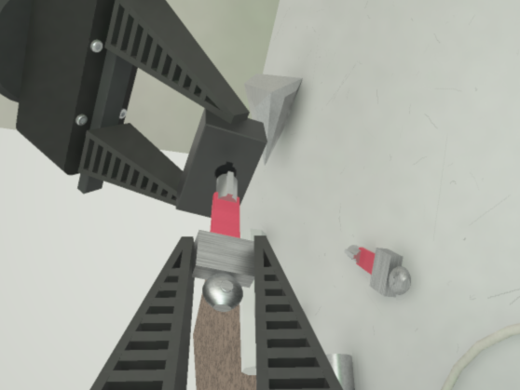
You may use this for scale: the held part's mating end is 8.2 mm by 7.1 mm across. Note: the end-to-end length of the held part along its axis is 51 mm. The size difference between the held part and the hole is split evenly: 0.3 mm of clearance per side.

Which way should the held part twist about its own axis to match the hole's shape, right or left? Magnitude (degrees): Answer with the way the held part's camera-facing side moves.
right, 2 degrees

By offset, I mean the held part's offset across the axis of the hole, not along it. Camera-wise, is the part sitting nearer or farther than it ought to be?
nearer

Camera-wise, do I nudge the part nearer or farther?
farther

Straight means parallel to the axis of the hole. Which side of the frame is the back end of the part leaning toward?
Left

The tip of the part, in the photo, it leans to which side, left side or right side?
right

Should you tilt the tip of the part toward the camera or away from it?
away

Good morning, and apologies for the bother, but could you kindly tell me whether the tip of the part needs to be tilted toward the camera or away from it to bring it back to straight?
Away

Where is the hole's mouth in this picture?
x=225, y=174

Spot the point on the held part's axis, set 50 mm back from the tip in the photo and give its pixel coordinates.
x=222, y=305

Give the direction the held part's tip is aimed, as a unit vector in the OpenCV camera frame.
[-0.02, -0.68, 0.74]

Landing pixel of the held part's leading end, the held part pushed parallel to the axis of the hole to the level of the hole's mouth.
x=225, y=165
